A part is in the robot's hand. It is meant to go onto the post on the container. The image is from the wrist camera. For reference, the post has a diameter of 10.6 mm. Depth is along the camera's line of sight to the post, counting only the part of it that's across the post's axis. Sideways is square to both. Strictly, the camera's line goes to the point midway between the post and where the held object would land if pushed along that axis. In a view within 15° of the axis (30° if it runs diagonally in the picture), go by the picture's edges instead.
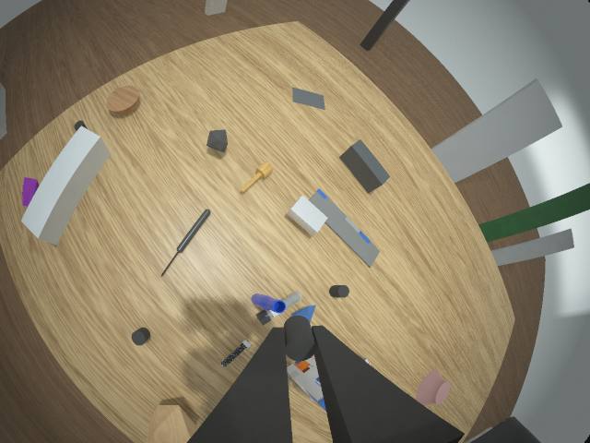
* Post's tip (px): (279, 306)
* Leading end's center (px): (296, 326)
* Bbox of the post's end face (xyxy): [272, 300, 286, 313]
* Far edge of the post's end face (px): (285, 309)
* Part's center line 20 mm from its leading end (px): (300, 346)
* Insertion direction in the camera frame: [-0.31, 0.26, 0.91]
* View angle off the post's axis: 18°
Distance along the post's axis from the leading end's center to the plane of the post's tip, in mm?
Hard to tell at this size: roughly 42 to 61 mm. A closer look would help.
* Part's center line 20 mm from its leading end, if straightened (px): (311, 332)
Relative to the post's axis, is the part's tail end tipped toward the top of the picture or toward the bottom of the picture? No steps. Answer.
Down
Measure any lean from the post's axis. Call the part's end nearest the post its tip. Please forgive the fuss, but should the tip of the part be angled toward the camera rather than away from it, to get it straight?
Yes
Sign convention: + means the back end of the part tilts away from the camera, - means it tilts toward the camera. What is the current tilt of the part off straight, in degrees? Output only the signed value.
-6
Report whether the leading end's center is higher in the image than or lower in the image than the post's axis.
Lower
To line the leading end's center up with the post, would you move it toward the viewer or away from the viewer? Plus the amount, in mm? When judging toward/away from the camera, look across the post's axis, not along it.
Away, 0.7 mm
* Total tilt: 26°
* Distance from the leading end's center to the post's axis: 8.3 mm
